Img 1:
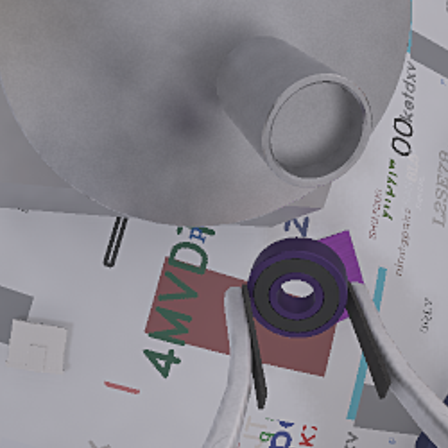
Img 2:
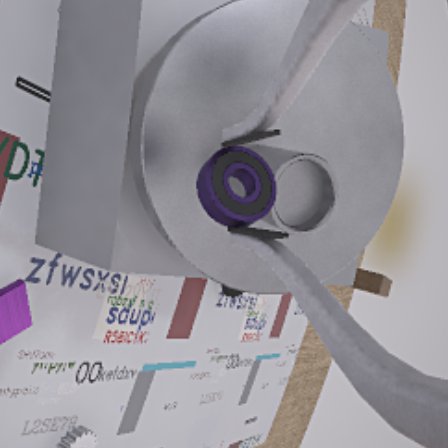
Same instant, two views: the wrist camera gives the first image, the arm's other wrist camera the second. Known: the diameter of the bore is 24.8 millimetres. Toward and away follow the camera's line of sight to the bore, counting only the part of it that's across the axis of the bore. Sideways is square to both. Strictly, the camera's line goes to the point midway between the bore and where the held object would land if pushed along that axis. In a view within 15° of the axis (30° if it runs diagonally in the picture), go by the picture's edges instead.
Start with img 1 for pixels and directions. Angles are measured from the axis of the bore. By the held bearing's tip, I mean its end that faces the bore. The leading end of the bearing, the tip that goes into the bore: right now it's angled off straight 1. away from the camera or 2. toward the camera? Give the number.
1
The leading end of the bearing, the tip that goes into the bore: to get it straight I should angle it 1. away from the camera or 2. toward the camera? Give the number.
2
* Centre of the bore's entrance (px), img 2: x=305, y=195
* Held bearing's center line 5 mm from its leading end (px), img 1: x=296, y=291
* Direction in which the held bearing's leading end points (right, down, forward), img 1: [0.30, -0.33, 0.89]
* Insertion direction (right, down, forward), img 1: [-0.16, -0.44, 0.88]
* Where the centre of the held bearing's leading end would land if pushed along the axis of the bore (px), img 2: x=218, y=185
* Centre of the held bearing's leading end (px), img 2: x=232, y=190
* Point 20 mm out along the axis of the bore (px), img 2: x=335, y=205
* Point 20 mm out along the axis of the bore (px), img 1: x=359, y=169
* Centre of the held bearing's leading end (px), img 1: x=298, y=281
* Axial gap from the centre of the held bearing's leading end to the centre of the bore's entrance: 12.3 mm
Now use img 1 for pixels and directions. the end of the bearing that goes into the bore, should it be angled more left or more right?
left
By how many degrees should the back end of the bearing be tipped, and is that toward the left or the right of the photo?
15.9°, toward the right.
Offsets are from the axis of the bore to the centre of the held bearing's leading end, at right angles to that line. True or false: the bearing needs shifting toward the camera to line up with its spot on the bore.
True
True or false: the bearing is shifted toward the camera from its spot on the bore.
False
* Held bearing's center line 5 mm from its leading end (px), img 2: x=239, y=185
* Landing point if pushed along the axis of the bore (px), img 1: x=281, y=253
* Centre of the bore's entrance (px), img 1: x=320, y=133
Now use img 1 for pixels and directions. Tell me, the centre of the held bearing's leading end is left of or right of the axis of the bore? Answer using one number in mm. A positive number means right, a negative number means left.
-26.5
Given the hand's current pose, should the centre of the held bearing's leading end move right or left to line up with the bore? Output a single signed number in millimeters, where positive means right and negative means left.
26.5
